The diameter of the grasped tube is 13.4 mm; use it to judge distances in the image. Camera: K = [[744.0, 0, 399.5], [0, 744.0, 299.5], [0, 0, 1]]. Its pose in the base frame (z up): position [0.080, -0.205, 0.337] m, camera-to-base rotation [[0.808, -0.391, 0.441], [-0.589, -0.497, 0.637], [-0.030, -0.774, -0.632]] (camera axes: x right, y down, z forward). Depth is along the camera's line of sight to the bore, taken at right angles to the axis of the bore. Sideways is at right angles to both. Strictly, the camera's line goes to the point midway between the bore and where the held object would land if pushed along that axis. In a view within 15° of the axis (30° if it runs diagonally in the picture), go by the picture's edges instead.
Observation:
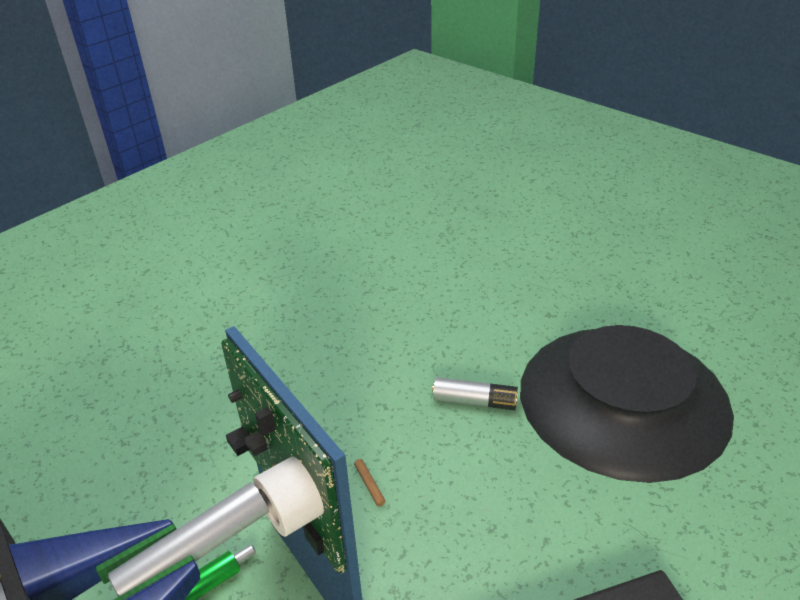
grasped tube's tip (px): [259, 496]
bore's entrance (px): [269, 507]
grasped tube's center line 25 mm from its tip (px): [199, 536]
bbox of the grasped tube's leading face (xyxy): [250, 481, 269, 512]
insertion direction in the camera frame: [0.81, -0.39, 0.44]

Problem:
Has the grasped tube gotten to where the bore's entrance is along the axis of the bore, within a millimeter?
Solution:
yes
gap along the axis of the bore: 0.8 mm
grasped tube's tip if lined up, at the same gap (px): [267, 508]
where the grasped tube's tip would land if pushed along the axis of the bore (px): [261, 495]

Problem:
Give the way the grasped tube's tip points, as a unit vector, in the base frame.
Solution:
[0.99, 0.00, 0.10]

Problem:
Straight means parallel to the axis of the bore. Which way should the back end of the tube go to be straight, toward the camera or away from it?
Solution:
Toward the camera, by 5°.

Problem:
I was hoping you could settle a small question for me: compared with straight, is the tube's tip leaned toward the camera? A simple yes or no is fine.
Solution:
Yes

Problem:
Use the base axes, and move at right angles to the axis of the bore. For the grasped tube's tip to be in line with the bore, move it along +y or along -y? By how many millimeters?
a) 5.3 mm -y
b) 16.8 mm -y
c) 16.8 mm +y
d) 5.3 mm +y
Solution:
a

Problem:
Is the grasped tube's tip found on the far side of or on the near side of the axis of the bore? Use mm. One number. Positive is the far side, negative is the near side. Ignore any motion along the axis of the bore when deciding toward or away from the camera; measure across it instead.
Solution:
2.3

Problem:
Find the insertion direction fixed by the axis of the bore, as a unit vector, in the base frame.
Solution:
[1.00, 0.00, 0.00]

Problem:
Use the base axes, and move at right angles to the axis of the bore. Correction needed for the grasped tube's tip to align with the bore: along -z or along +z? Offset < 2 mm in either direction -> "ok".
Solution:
ok

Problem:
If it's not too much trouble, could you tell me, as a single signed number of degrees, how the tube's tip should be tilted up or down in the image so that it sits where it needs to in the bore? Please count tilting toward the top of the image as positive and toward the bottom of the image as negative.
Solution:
-4°
